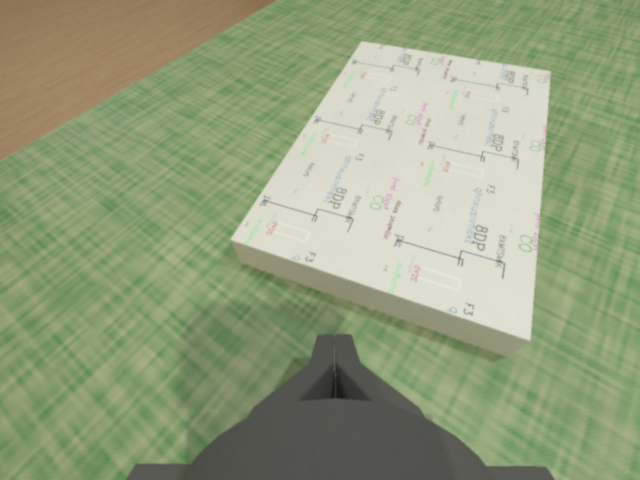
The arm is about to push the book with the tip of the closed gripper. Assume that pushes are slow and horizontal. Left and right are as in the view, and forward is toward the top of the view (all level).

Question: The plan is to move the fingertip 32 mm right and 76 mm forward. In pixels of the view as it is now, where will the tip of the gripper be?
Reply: (392, 212)

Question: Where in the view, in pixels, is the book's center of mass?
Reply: (414, 155)

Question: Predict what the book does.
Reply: It slides along with almost no turn.

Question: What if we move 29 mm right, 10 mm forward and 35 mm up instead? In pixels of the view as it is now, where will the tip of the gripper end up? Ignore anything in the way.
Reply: (417, 297)

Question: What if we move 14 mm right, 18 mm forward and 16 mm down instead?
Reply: (362, 327)

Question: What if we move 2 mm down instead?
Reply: (334, 358)
